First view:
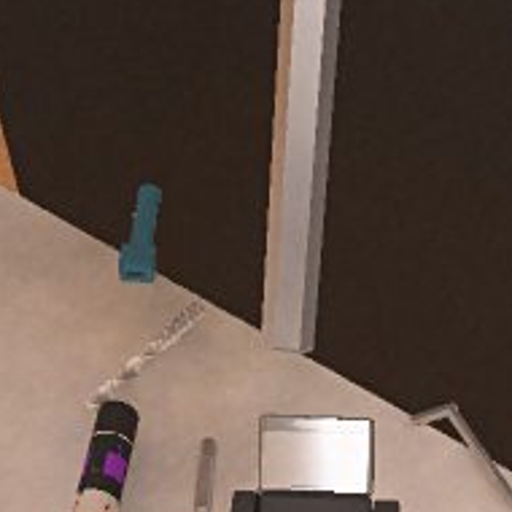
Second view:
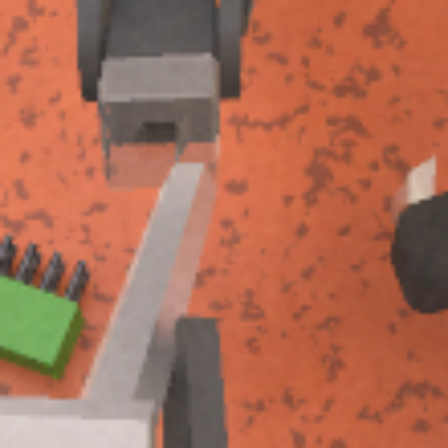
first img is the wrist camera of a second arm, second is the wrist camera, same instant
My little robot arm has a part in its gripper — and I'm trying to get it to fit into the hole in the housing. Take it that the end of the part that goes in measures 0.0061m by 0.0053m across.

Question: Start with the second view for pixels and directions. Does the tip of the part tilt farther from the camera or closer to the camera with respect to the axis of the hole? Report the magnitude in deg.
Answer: 19.9° farther

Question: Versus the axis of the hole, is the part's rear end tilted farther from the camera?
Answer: no

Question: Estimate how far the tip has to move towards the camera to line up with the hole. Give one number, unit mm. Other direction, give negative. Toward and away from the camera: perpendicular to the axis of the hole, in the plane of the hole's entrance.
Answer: 0

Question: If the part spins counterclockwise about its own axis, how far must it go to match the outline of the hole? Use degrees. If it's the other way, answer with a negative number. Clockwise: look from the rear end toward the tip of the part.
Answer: 1.6

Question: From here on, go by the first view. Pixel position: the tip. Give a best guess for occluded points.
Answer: [286, 349]

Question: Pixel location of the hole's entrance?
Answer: [316, 424]

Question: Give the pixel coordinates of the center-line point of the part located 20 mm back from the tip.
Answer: [300, 159]

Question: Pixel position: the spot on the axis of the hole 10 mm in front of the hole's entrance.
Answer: [318, 339]

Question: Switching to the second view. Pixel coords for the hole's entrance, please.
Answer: [159, 144]

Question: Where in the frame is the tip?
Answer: [190, 186]

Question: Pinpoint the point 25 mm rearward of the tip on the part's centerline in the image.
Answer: [166, 258]

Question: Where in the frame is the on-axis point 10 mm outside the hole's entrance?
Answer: [156, 197]

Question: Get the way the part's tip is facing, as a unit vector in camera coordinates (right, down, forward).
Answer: [0.15, -0.46, 0.88]

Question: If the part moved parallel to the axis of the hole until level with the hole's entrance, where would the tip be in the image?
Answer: [191, 141]

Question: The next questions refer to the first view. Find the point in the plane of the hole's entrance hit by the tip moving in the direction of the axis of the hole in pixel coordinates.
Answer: [285, 423]
